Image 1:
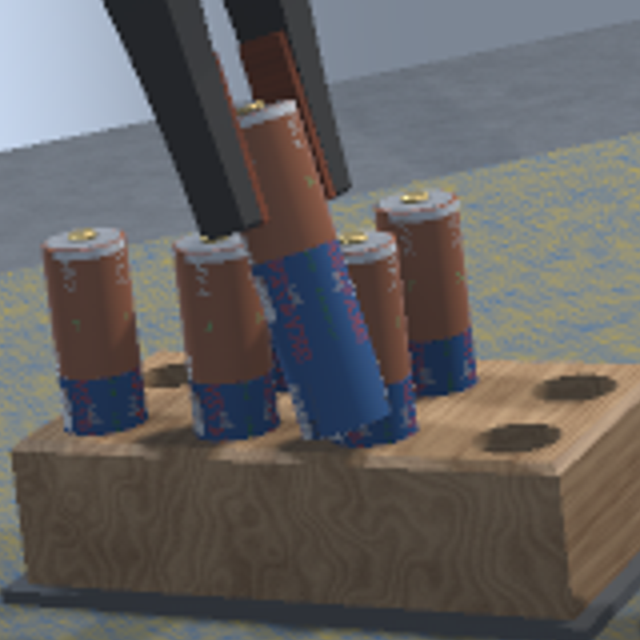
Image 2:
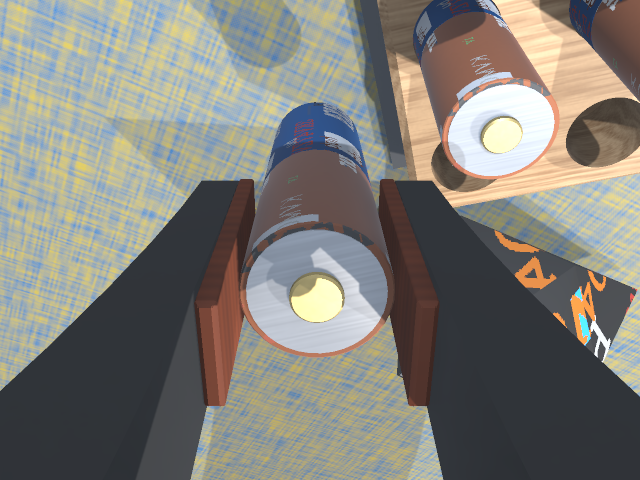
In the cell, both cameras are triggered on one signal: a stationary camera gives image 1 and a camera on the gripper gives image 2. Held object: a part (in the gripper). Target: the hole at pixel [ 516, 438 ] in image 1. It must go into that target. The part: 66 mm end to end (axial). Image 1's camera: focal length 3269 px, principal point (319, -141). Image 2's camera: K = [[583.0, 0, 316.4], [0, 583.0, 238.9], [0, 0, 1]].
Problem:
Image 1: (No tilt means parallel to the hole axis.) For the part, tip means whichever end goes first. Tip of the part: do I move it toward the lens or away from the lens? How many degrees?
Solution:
Away from the lens, 11°
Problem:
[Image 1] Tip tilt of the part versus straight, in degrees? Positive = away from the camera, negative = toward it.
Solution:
-11°
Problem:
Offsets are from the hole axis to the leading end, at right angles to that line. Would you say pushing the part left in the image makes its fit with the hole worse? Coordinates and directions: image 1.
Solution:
Yes
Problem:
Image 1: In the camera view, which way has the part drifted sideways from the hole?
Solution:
To the left
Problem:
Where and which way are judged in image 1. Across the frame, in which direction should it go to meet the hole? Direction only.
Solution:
right
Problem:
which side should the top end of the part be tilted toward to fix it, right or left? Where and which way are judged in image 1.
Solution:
right
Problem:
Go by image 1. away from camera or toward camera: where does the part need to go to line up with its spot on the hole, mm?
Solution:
away from camera, 21.1 mm
